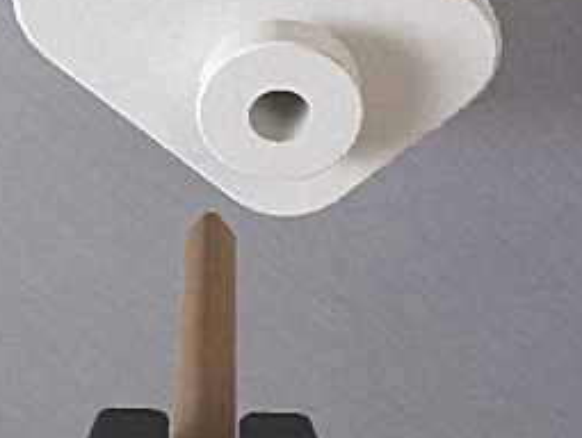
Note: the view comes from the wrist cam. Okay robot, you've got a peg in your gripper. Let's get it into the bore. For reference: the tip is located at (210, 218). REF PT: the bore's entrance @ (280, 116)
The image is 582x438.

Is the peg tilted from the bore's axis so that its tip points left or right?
Left

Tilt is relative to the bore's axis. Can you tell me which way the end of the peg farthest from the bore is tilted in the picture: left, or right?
Right

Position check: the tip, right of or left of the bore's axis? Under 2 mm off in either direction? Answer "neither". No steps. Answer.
Left

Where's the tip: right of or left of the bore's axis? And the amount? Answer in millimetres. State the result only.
Left, 8.4 mm

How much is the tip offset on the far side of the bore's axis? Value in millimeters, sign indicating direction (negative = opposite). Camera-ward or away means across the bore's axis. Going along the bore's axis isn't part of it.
8.7

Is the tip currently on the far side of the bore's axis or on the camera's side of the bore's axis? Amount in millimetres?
Far side, 8.7 mm

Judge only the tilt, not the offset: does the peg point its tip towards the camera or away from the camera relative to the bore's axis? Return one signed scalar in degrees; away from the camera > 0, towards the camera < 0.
-6
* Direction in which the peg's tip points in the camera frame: [0.01, -0.65, 0.76]
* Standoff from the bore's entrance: 10.5 mm
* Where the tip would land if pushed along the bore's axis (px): (214, 167)
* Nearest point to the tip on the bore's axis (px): (281, 165)
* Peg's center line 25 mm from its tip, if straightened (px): (197, 380)
